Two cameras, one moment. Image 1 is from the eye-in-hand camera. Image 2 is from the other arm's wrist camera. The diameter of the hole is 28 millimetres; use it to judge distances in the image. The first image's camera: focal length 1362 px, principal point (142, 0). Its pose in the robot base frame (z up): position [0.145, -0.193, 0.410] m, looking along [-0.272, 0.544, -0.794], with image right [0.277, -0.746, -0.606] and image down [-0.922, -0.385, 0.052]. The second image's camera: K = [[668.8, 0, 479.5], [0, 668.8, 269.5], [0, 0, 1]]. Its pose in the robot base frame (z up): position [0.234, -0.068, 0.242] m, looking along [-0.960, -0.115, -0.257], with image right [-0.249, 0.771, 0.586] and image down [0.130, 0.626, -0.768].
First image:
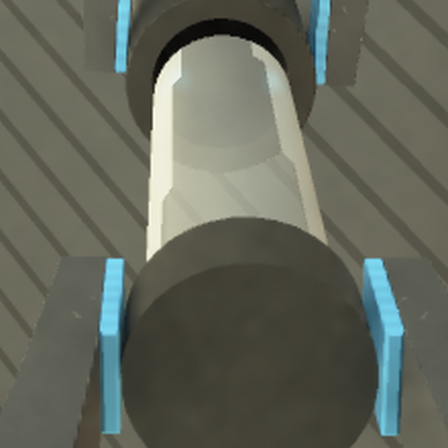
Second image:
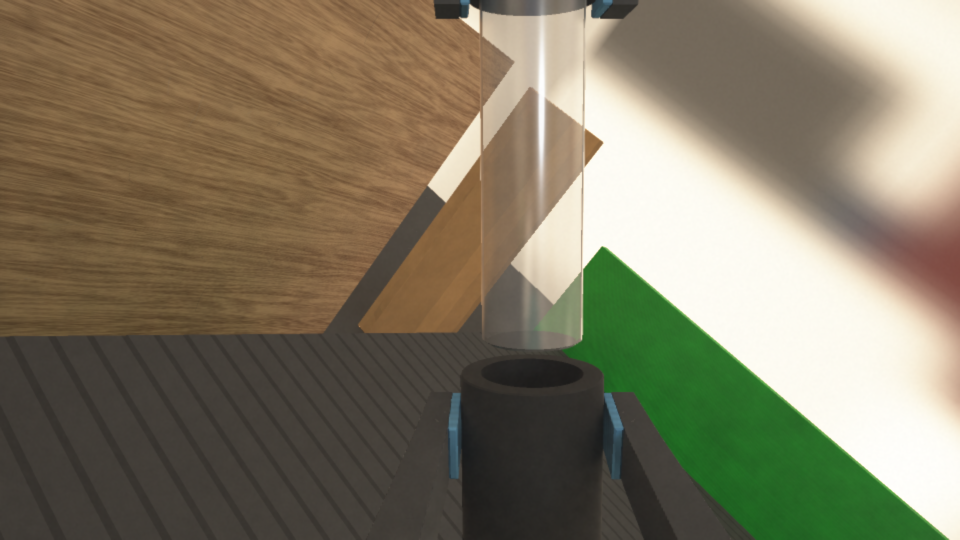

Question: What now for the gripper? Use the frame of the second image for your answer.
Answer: It's lined up and straight, so push it straight in.
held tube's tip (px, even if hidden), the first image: (222, 99)
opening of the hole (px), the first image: (220, 84)
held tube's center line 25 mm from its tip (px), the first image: (226, 147)
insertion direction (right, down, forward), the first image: [0.02, -0.28, 0.96]
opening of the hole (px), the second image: (531, 372)
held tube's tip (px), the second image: (531, 340)
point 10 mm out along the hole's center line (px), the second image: (531, 336)
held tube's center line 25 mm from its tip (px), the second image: (532, 248)
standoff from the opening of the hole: 8.8 mm
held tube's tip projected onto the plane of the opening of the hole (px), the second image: (531, 372)
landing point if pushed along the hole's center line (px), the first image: (220, 84)
